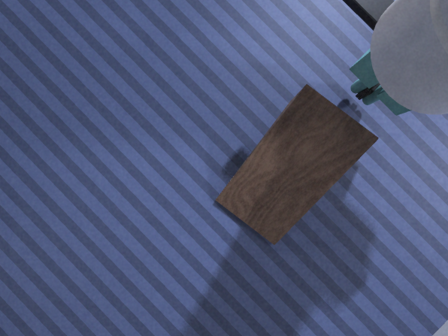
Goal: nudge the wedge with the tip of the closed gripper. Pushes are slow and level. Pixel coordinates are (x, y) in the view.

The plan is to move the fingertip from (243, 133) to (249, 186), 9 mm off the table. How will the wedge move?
It slides, and turns counterclockwise by about 25° (seen from above).

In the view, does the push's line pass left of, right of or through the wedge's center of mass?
Left of it

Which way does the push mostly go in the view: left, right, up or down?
down
